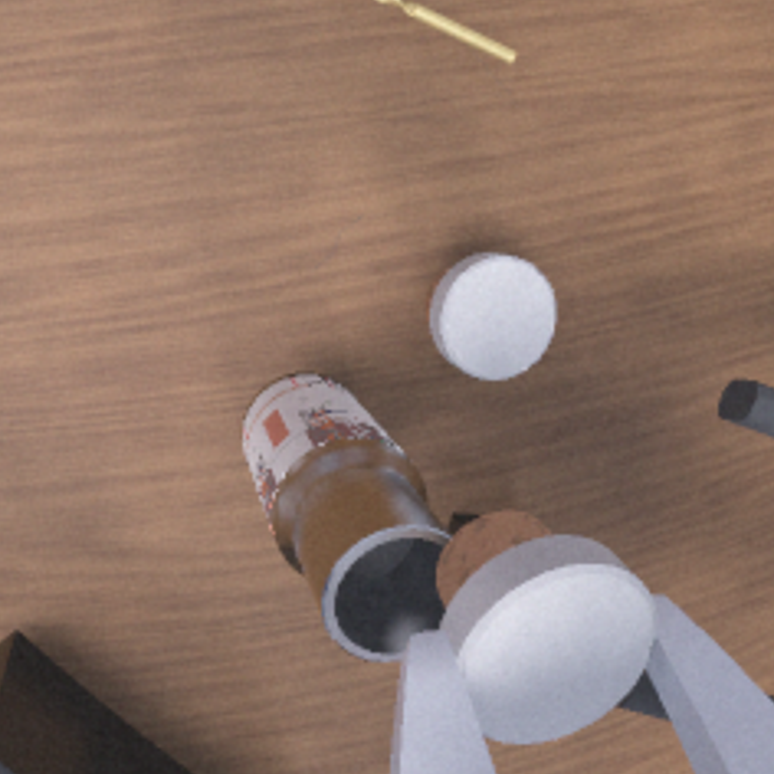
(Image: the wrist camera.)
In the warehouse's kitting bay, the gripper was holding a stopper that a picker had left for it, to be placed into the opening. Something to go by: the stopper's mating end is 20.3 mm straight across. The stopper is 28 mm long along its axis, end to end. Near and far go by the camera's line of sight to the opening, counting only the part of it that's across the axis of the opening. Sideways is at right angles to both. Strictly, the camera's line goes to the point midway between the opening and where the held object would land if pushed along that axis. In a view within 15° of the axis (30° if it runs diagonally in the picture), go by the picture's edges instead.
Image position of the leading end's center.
(495, 565)

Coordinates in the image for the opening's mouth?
(399, 597)

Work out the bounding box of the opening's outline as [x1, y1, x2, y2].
[334, 537, 463, 653]

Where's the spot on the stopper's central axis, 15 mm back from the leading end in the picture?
(527, 613)

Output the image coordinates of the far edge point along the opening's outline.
(432, 639)

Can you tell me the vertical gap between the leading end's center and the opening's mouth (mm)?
1.8

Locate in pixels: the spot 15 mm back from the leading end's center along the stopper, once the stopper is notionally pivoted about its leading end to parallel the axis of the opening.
(532, 606)

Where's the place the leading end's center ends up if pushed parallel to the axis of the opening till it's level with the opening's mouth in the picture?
(491, 561)

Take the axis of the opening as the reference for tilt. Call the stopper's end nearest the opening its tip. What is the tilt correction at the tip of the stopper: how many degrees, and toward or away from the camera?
2° away from the camera

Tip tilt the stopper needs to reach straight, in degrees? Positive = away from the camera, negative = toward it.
+2°

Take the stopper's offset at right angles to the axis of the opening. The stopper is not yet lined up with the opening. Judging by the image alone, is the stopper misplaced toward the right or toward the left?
Toward the right

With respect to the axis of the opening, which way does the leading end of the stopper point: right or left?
right

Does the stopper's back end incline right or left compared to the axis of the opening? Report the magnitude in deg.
4° left
